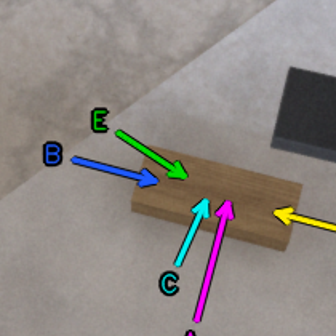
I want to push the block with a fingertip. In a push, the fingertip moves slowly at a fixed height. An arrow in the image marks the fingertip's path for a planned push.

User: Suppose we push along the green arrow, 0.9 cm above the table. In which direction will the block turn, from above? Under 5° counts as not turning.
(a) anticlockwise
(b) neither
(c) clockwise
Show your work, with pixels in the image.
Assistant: The push goes from [118, 133] to [183, 175].
In the image, it goes mostly right.
The center of mass is at [215, 198].
The push's line passes through the center of mass.
Pushing right, through the center of mass, slides it with almost no turn.
Answer: b
